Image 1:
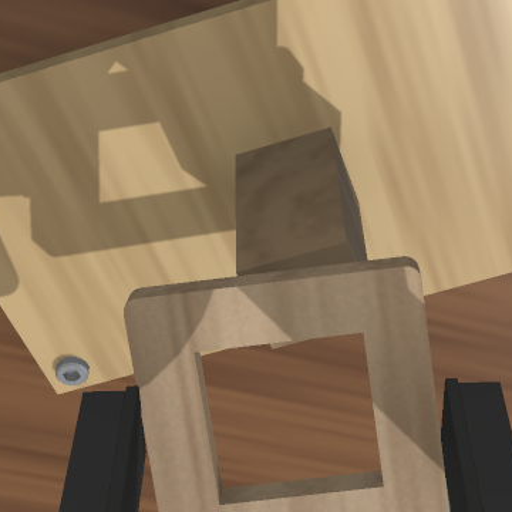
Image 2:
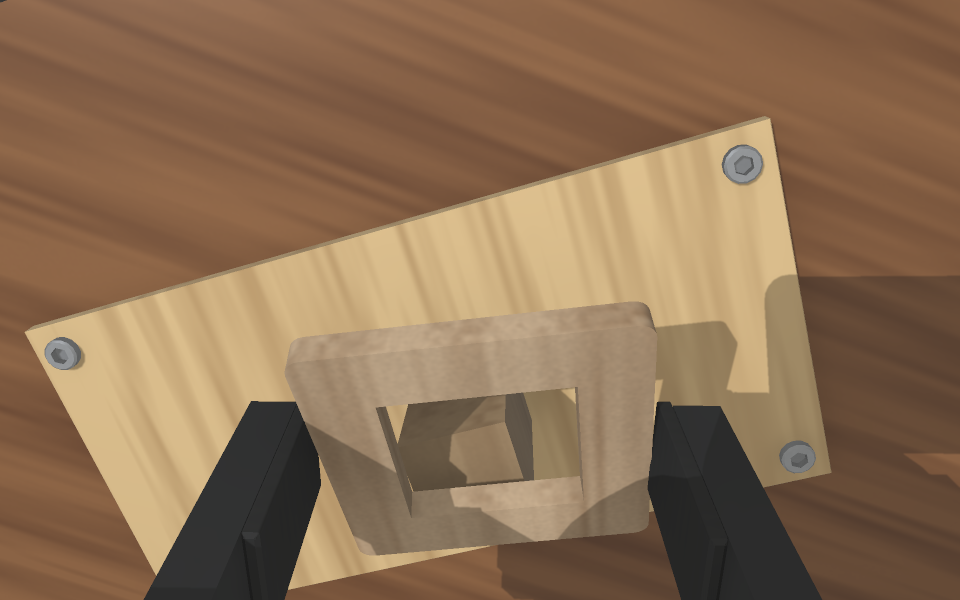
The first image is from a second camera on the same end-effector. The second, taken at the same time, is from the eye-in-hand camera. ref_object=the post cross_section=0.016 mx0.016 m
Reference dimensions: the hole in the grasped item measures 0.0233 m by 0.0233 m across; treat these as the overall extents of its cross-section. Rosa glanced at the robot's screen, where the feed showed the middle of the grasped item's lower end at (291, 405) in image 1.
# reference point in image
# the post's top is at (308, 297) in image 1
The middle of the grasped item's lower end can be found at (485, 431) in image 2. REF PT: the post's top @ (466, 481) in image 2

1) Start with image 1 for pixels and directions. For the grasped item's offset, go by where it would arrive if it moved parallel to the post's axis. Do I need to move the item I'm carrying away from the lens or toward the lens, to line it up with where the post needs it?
I need to move it toward the lens.
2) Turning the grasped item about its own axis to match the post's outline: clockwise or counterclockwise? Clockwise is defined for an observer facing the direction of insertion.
Counterclockwise
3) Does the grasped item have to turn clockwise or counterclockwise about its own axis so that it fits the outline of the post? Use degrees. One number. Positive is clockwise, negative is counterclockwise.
-10
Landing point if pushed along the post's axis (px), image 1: (288, 363)
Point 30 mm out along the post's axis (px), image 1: (322, 474)
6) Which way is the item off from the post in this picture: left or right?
left
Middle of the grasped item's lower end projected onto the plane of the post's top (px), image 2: (487, 401)
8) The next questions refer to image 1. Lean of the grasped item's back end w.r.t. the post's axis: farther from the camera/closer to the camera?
Closer
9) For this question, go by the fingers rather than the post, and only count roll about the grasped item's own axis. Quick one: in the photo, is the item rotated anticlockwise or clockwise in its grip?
It's rotated anticlockwise in its grip.
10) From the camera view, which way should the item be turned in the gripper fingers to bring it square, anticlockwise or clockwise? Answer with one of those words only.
clockwise
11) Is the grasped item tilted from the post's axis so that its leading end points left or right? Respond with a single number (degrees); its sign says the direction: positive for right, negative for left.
3
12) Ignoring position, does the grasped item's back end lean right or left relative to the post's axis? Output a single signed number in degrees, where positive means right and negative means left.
-3
